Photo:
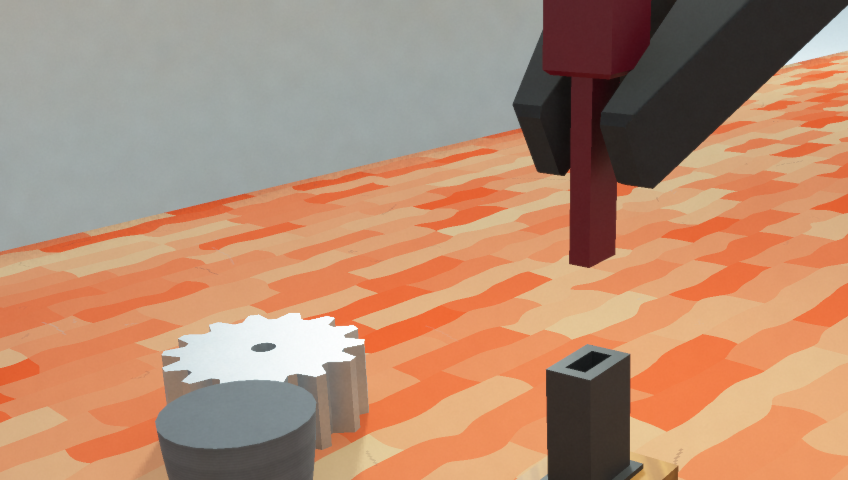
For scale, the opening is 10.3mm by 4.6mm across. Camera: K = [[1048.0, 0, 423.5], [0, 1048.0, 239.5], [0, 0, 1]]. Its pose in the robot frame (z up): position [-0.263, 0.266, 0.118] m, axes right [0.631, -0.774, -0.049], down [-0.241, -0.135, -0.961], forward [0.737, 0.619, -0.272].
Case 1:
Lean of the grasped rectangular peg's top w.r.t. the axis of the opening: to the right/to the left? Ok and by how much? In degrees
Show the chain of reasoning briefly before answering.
Lower end at (592, 259)
30 mm back along its center line: (595, 105)
If it were straight, that would be at (591, 105)
The difference has a component of 3.8 px to the right
At about 5.45 px/mm, that's 3.8 / 5.45 = 0.7 mm
Its top leans asin(0.7 / 30) = 1° that way, so its lower end points to the left
So: right, 1°
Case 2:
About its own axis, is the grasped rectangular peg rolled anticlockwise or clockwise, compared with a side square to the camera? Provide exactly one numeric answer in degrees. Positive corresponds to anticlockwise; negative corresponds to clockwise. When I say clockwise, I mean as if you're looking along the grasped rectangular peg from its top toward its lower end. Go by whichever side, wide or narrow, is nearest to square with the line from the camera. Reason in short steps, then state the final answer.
Across its lower end, its midline runs from (582, 257) to (602, 261)
Square to the camera, that would run from (581, 259) to (603, 259)
So it's rolled about 30° clockwise
So: -30
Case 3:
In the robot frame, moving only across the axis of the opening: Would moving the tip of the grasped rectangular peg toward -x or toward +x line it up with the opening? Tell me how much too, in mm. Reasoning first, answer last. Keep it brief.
Move to the right ≈ -0.9 mm, along [0.51, -0.86, 0.00]
Move further from the camera ≈ -1.4 mm, along [0.86, 0.51, 0.00]
x: -0.9 × 0.51 + -1.4 × 0.86 = -1.7 mm
So: -x, 1.7 mm
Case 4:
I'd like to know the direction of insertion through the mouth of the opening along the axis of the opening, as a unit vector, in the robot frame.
[0.00, 0.00, -1.00]
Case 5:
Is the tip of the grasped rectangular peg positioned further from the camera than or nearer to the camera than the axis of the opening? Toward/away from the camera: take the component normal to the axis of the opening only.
further
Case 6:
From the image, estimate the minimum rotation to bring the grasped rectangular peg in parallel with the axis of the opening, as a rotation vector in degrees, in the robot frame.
[-1, 0, 0]
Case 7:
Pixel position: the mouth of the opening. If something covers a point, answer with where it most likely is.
(588, 361)
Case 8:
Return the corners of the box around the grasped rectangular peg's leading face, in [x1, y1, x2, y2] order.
[569, 251, 615, 268]
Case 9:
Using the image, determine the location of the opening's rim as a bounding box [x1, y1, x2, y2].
[564, 350, 611, 372]
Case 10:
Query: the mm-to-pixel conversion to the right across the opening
5.1
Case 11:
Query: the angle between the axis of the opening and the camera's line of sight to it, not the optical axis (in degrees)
67°
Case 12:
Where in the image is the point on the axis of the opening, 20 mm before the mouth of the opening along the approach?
(588, 265)
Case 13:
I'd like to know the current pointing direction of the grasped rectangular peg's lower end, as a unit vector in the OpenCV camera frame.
[0.03, 0.96, 0.29]
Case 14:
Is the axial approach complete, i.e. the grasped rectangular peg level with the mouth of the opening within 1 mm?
no
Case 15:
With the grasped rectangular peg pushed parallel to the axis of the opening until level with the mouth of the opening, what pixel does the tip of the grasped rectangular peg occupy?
(593, 358)
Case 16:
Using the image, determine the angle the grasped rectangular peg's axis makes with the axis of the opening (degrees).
1°
